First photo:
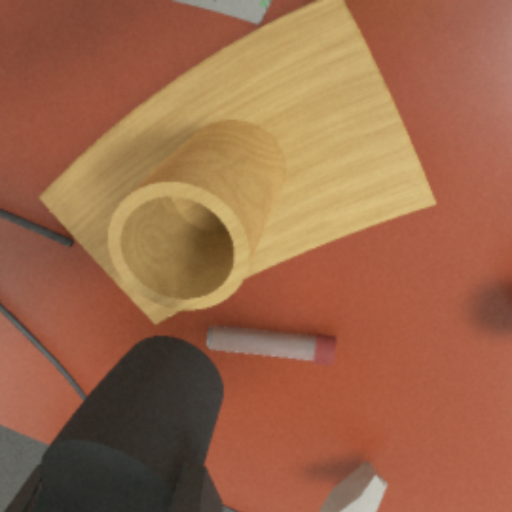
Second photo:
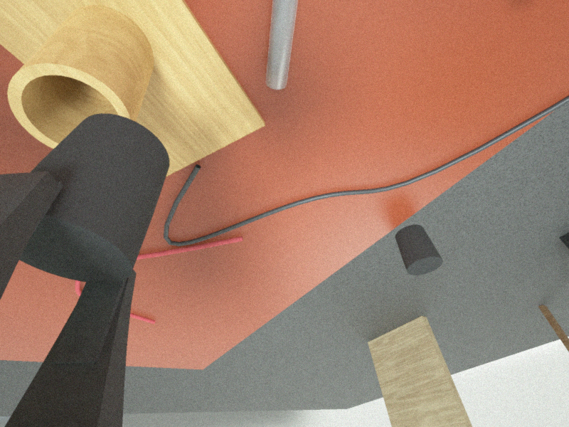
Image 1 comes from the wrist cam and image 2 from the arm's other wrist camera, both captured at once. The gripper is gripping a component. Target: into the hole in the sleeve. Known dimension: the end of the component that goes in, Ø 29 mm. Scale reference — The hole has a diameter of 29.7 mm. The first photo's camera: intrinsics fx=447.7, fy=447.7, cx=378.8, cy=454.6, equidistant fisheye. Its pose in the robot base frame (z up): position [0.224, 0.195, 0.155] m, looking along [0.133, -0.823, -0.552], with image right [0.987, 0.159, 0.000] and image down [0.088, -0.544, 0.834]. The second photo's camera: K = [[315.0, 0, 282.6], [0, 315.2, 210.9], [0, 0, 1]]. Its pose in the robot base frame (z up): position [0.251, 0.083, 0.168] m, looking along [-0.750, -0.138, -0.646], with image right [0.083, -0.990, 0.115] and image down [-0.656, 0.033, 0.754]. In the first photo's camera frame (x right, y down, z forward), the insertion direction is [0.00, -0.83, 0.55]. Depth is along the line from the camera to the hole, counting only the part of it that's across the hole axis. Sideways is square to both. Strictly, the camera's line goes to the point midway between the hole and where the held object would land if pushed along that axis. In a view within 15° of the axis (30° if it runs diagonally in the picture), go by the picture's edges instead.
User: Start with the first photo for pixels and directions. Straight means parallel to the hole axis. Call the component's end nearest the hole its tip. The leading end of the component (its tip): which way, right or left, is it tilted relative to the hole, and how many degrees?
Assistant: Right, 8°

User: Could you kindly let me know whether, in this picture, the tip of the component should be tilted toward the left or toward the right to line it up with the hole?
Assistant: The tip should be tilted toward the left.

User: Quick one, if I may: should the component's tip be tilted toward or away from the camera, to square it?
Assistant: Toward

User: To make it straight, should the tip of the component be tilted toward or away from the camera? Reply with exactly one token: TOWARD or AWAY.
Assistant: TOWARD

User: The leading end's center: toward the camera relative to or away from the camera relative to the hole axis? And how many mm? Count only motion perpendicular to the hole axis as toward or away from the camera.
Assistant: Away, 18 mm

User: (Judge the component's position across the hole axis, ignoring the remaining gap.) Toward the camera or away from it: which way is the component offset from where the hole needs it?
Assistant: Away
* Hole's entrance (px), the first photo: [175, 251]
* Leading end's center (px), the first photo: [172, 383]
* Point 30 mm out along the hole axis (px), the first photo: [127, 334]
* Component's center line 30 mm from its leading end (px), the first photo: [121, 477]
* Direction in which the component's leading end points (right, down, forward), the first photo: [0.01, -0.70, 0.71]
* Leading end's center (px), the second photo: [125, 151]
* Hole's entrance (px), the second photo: [73, 116]
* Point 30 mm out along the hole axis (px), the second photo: [40, 176]
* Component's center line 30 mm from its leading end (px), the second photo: [75, 232]
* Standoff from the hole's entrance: 23 mm
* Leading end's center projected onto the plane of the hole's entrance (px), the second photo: [139, 110]
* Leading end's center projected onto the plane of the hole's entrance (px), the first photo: [196, 321]
